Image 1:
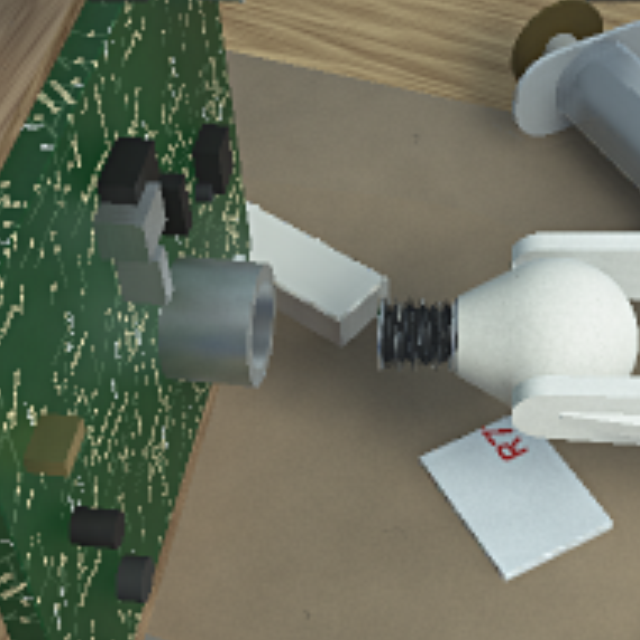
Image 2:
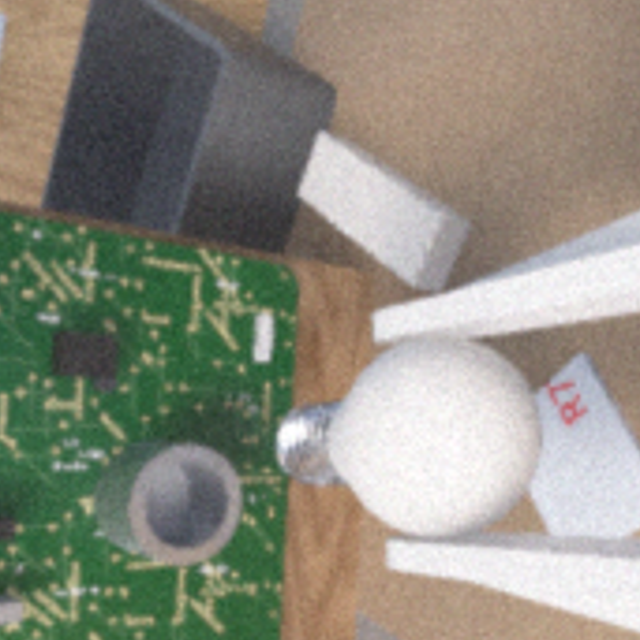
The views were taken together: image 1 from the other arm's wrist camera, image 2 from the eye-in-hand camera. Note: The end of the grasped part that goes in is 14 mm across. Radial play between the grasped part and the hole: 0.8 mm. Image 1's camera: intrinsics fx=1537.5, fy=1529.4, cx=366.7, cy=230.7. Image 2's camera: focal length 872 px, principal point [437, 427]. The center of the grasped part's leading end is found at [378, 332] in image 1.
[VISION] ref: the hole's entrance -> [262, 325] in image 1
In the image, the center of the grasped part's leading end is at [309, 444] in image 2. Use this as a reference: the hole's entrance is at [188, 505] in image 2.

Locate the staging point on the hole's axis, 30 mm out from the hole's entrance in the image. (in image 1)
[439, 340]

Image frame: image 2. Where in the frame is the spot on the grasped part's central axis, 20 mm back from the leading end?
[388, 439]

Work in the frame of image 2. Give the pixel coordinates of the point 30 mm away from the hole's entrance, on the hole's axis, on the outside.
[284, 527]

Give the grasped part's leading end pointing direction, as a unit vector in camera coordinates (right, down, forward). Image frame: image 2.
[-0.71, 0.05, 0.71]

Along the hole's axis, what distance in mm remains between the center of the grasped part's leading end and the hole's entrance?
17 mm

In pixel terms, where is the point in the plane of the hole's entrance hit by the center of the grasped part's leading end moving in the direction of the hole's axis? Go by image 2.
[254, 438]

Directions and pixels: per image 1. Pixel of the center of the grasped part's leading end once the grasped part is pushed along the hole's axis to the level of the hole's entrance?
[282, 324]

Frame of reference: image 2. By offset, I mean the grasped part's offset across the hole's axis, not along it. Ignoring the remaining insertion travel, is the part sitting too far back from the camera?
Yes.

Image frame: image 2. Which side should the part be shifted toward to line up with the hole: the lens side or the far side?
the lens side

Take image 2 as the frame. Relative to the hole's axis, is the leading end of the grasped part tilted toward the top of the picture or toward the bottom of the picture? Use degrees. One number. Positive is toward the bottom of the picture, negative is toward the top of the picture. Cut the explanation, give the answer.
6

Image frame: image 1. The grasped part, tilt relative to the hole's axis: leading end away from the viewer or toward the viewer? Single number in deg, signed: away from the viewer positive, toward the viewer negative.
-5

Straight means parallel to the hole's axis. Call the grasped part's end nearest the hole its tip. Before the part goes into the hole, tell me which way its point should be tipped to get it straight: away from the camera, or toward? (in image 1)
Away

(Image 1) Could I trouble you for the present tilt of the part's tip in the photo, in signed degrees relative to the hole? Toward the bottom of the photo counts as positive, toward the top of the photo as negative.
+3°

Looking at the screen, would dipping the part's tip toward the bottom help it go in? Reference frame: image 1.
No

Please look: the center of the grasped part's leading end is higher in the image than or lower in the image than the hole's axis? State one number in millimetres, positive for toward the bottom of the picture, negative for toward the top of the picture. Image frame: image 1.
0
